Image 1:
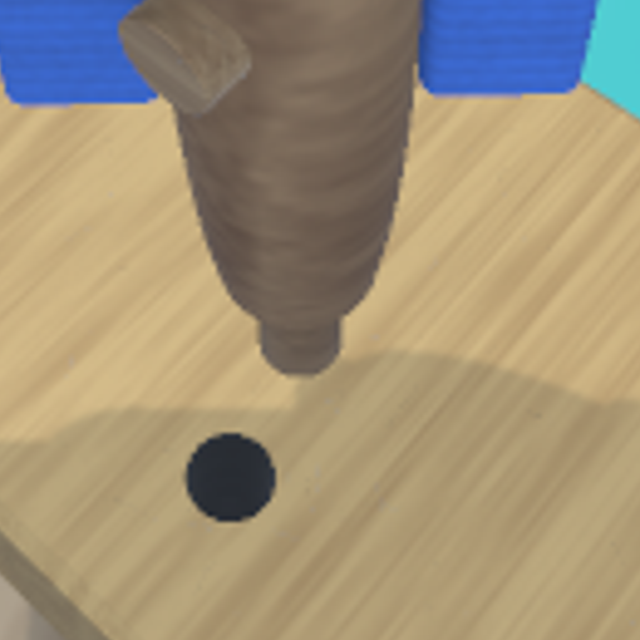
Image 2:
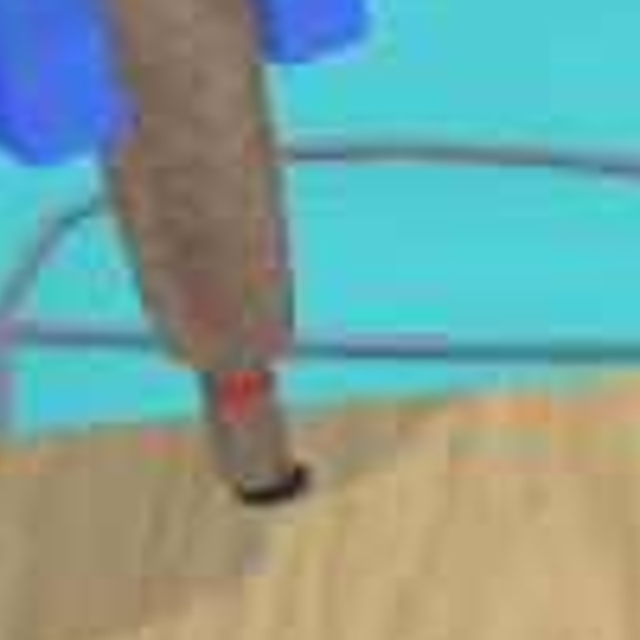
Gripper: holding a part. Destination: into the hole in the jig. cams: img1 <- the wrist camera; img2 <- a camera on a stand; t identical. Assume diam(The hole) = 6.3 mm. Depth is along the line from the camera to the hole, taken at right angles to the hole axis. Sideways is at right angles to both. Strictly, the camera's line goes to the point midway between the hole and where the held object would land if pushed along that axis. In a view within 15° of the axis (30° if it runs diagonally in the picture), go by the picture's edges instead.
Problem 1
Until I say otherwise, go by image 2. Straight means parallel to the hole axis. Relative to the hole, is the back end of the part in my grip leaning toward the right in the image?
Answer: Yes
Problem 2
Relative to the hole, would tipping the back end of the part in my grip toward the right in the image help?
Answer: No
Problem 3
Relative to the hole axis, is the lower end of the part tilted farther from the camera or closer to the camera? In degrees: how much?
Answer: Closer, 1.9 degrees
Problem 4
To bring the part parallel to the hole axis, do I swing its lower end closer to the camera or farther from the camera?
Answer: Farther
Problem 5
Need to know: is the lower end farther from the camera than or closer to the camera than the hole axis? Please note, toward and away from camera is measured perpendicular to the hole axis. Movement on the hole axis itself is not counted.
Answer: Closer
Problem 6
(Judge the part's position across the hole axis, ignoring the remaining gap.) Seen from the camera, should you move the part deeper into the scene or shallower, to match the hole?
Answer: Deeper
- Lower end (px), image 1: [300, 339]
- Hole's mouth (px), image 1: [230, 477]
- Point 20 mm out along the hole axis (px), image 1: [235, 357]
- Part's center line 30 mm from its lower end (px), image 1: [293, 108]
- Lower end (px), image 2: [255, 471]
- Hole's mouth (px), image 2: [272, 483]
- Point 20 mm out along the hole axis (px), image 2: [215, 282]
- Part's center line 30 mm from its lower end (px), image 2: [186, 143]
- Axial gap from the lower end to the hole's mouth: 7.0 mm
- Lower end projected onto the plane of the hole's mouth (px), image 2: [275, 541]
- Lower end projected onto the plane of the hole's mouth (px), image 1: [295, 381]
